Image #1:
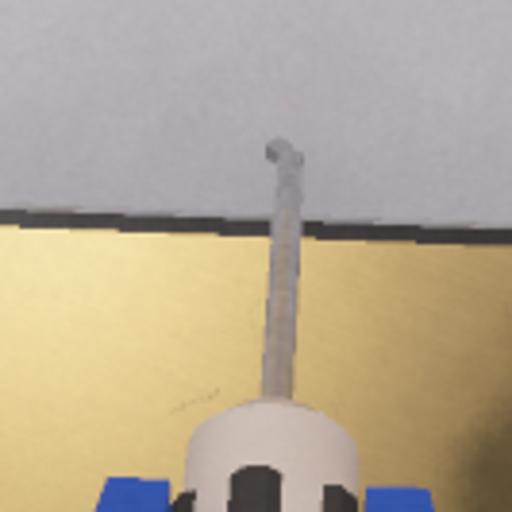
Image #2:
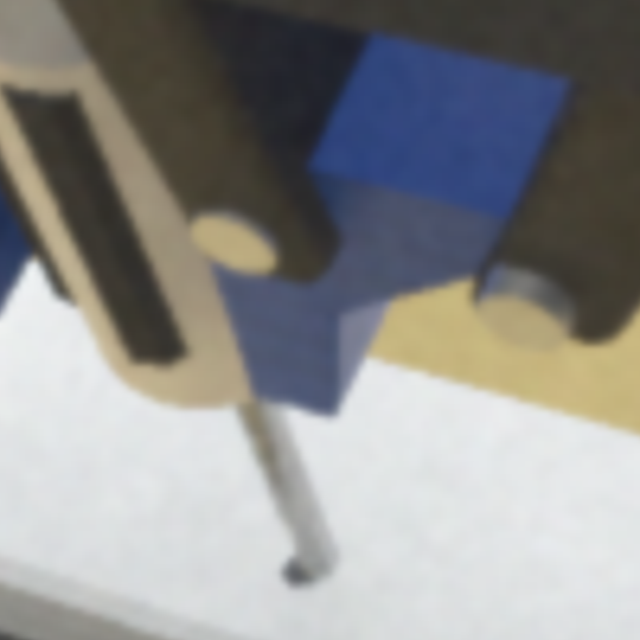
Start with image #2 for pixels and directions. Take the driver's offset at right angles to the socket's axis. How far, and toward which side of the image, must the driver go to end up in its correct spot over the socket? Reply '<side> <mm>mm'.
left 1.3mm
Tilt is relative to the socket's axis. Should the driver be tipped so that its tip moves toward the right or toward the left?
Its tip should move toward the left.
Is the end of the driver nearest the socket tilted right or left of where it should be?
right
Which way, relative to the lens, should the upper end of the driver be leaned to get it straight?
Away from the lens
